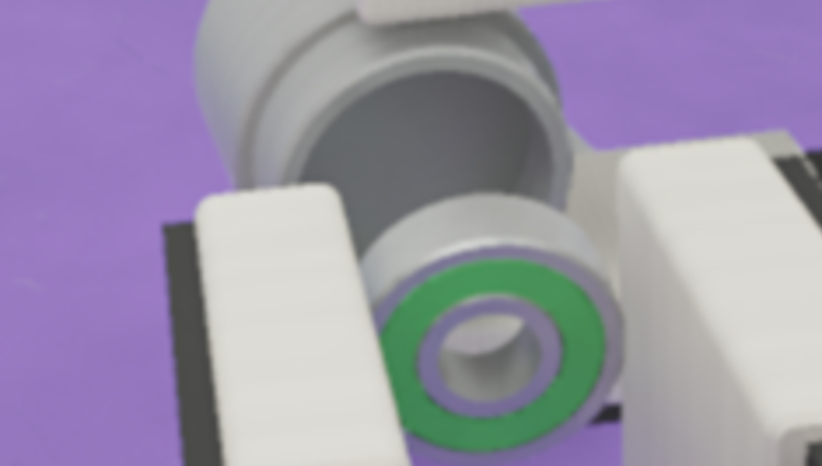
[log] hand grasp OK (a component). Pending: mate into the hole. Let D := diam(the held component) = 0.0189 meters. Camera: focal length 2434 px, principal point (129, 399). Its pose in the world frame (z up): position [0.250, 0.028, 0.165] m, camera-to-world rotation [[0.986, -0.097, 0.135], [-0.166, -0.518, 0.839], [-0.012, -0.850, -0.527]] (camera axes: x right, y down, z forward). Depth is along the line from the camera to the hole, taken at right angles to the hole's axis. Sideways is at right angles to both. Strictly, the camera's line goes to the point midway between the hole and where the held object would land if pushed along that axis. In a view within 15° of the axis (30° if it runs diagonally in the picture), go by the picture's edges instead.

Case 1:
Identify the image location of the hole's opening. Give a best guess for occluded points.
(425, 191)
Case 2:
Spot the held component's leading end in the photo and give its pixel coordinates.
(476, 311)
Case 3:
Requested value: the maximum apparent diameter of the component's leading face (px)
269
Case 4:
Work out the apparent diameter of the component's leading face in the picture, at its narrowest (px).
220
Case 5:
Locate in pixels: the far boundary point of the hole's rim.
(477, 286)
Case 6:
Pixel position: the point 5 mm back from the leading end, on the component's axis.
(487, 350)
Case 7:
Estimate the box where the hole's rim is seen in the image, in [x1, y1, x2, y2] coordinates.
[295, 70, 553, 305]
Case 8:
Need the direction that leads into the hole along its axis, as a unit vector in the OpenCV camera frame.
[-0.17, -0.55, 0.82]
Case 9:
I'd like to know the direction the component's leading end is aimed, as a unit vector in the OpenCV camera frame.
[-0.04, -0.57, 0.82]
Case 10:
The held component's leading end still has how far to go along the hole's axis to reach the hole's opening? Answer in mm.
12.6 mm
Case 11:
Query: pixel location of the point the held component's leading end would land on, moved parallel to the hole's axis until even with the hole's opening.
(428, 223)
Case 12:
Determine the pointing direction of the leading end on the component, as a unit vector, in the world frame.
[0.13, 0.99, 0.05]
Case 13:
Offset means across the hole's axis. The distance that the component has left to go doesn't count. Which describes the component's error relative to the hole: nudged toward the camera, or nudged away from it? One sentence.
It's nudged away from the camera.
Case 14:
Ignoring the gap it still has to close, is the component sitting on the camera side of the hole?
No
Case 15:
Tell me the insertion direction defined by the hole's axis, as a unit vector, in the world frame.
[0.00, 1.00, 0.04]
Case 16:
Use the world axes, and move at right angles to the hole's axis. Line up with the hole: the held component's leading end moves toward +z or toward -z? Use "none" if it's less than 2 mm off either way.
+z
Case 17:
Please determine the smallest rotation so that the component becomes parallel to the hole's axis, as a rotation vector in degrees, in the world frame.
[-1, 0, 7]
